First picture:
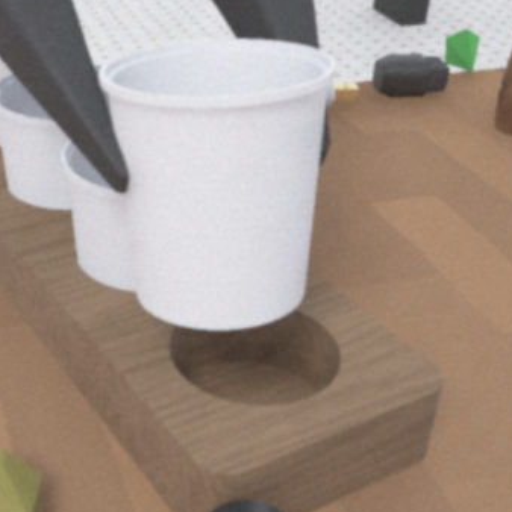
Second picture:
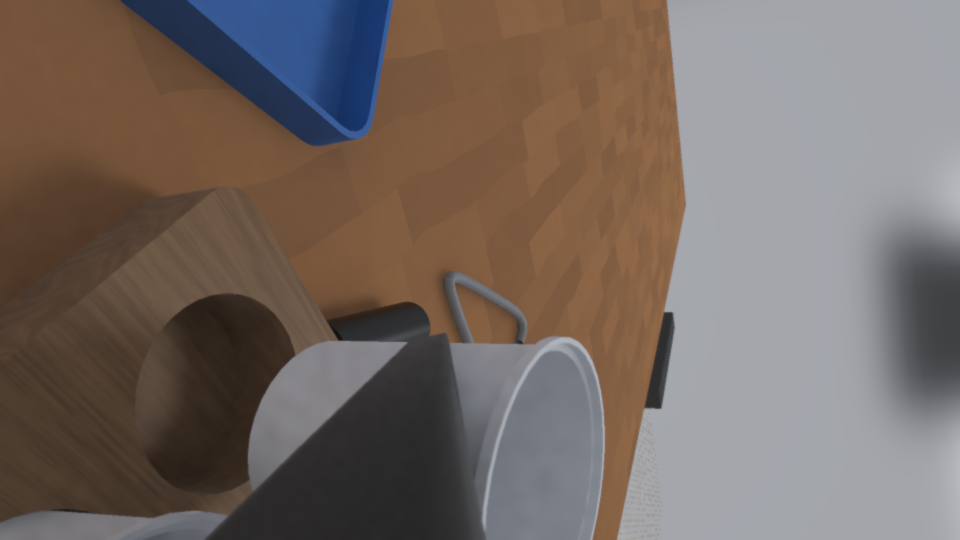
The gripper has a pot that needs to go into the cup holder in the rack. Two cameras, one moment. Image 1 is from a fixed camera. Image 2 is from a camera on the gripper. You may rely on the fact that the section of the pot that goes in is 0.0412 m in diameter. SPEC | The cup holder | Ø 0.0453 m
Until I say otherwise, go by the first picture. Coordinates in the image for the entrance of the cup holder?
(254, 348)
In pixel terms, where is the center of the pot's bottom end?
(219, 287)
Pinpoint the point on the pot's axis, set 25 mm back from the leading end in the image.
(218, 193)
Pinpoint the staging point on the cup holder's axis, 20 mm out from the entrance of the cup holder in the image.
(259, 286)
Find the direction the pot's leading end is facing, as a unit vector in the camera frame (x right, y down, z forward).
[0.06, 0.90, 0.43]
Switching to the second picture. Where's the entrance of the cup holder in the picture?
(229, 390)
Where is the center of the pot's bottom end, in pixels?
(326, 432)
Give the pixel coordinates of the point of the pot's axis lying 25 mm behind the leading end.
(415, 453)
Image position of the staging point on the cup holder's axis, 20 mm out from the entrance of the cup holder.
(295, 393)
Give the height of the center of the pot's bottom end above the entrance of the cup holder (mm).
22.6 mm
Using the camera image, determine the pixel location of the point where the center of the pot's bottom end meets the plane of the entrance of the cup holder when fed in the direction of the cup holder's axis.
(252, 426)
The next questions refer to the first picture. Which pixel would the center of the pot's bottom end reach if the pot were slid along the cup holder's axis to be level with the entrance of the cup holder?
(214, 359)
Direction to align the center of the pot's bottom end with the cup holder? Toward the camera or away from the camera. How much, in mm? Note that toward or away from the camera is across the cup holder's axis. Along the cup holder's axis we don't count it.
away, 6.1 mm
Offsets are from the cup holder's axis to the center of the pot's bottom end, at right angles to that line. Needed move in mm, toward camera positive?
-6.1 mm
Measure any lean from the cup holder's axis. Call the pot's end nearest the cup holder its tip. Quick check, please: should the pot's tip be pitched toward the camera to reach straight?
No
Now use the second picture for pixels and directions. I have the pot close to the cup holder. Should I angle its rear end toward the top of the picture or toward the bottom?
Top
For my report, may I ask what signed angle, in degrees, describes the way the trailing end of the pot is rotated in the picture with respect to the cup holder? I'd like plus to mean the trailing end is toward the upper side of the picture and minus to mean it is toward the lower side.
-5.8°
